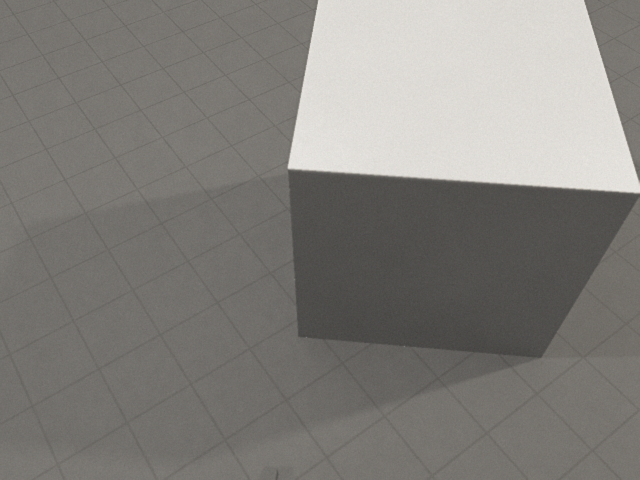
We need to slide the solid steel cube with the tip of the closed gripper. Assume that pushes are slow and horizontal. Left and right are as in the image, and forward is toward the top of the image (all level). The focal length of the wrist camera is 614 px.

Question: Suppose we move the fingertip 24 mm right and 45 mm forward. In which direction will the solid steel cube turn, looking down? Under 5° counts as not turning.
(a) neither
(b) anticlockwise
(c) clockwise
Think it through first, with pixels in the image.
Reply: The push goes from [278, 478] to [386, 288].
In the image, it goes mostly up.
The center of mass is at [433, 176]. Projected to the push's height, it's at [423, 225].
The push's line passes through the center of mass.
Pushing up, through the center of mass, slides it with almost no turn.
Answer: a
